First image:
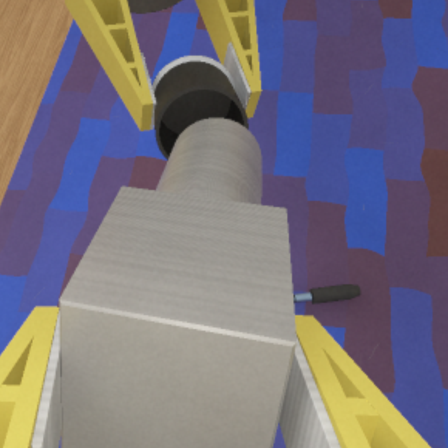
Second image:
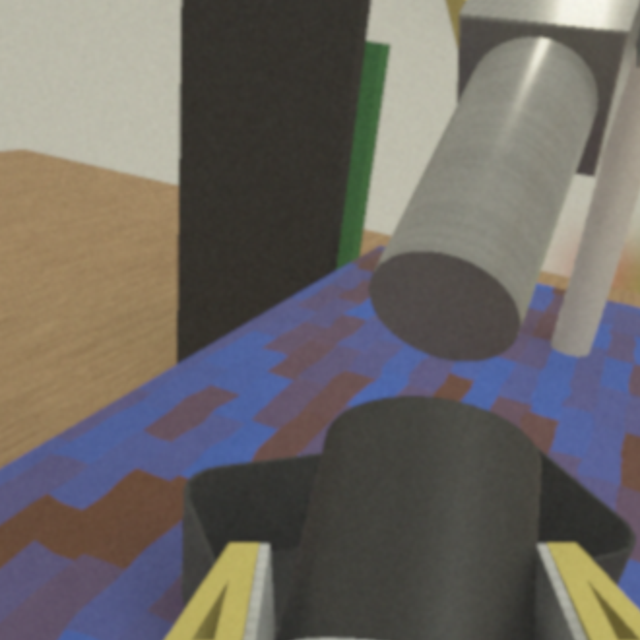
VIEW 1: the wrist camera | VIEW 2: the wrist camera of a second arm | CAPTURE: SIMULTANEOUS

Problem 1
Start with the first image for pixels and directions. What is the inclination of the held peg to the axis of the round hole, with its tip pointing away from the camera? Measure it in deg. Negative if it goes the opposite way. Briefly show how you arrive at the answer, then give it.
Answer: Tip at [216, 160]
50 mm back along its center line: [200, 234]
If it were straight, that would be at [241, 243]
The difference has a component of 16.6 px closer to the camera
At about 3.42 px/mm, that's 16.6 / 3.42 = 4.9 mm
Its rear end leans asin(4.9 / 50) = 6° that way, so its tip points farther from the camera
Answer: +6
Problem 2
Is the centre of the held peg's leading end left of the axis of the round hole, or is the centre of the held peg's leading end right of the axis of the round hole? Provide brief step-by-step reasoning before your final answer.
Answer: Tip at [216, 160], round hole at [201, 130]
Gap along the axis ≈ 30.9 mm
Pushed straight in, it lands at [205, 127]
Its miss has a component of 5.2 px right
Scale that way ≈ 2.7 px/mm
Offset = 5.2 / 2.7 = 1.9 mm
Answer: Right
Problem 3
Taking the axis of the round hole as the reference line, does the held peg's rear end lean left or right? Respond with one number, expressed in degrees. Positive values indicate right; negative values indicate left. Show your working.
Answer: Tip at [216, 160]
50 mm back along its center line: [200, 234]
If it were straight, that would be at [241, 243]
The difference has a component of 36.6 px left
At about 4.1 px/mm, that's 36.6 / 4.1 = 8.9 mm
Its rear end leans asin(8.9 / 50) = 10° that way, so its tip points right
Answer: -10
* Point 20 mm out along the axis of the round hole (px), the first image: [207, 151]
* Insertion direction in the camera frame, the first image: [0.03, -0.46, 0.89]
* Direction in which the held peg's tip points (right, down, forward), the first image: [0.23, -0.42, 0.88]
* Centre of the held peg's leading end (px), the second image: [442, 310]
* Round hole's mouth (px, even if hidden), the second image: [429, 459]
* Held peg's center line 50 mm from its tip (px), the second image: [514, 140]
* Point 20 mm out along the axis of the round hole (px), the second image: [443, 363]
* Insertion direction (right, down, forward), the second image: [-0.18, 0.84, -0.51]
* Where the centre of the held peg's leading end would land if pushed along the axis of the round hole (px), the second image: [420, 453]
